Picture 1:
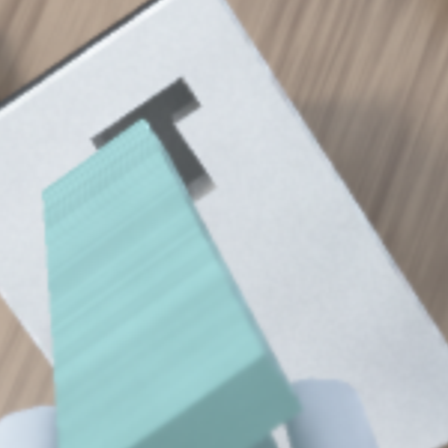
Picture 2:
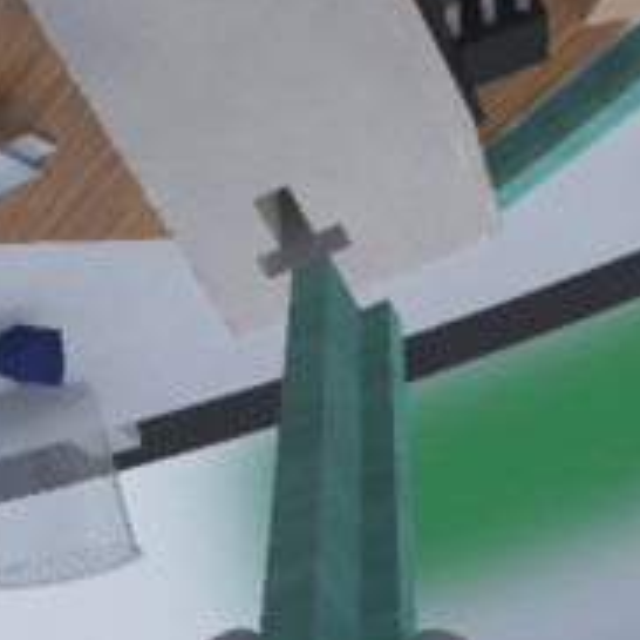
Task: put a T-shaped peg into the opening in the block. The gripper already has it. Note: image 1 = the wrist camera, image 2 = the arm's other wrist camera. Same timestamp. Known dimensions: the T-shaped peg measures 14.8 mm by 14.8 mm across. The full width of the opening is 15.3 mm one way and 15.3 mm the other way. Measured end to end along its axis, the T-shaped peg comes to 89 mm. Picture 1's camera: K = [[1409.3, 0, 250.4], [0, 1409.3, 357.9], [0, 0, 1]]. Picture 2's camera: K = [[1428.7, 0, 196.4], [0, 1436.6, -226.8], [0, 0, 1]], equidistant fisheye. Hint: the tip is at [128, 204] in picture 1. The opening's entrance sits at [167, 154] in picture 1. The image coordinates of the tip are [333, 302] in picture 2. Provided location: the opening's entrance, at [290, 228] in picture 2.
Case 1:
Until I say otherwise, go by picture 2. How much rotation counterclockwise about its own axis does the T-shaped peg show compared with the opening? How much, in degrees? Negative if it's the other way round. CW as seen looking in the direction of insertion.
1

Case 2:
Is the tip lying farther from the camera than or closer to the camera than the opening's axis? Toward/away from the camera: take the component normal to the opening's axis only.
Closer

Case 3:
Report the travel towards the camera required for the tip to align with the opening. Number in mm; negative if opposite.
-3.1

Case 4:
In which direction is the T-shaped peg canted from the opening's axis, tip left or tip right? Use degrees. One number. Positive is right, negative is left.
3

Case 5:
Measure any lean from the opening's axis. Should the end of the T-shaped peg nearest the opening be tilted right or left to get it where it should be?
left

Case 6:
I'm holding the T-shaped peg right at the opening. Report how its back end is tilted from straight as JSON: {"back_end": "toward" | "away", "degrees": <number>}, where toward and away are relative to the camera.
{"back_end": "toward", "degrees": 7}

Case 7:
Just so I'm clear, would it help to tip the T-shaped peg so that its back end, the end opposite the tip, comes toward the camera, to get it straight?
No

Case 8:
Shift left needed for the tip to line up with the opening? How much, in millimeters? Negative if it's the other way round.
5.9
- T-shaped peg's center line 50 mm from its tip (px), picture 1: [169, 327]
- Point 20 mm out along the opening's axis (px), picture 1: [170, 165]
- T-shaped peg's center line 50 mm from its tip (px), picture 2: [326, 516]
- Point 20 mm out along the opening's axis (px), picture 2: [292, 303]
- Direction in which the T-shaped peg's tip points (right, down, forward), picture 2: [0.10, -0.16, 0.98]
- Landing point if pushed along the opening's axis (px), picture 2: [326, 210]
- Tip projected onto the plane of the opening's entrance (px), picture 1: [130, 185]

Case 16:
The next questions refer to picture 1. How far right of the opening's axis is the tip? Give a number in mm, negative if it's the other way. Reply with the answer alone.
-5.2

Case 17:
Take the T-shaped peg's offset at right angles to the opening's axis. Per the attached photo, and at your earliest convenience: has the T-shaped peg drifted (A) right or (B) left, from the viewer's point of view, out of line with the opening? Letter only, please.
B

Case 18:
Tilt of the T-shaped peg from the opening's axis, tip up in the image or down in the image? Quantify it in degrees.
Up, 6 degrees

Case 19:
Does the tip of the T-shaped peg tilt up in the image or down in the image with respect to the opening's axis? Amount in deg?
Up, 6 degrees
